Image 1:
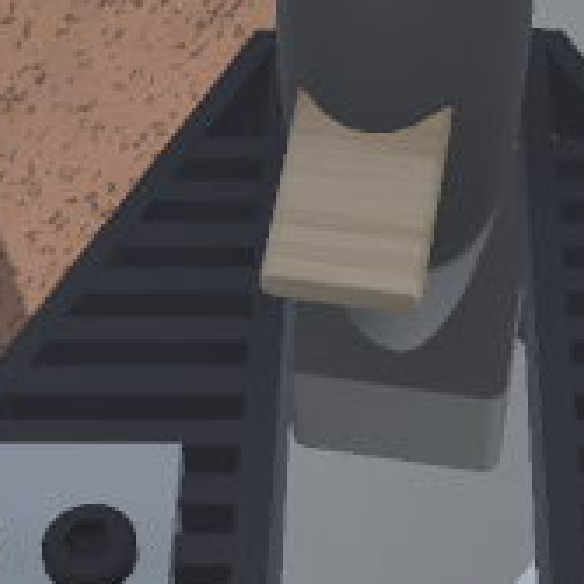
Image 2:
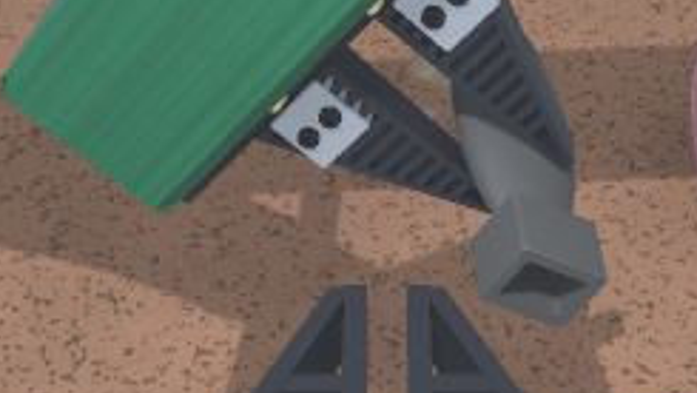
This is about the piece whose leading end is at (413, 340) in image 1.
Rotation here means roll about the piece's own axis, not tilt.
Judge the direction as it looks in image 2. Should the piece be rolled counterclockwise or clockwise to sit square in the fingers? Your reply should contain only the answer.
Clockwise

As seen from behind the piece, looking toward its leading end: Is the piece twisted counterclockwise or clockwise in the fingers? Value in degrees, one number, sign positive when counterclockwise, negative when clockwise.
-9

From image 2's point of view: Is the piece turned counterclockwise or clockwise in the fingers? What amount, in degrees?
Counterclockwise, 9°

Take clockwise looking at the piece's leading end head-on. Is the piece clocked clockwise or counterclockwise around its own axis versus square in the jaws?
Counterclockwise

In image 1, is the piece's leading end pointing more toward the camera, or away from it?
Away
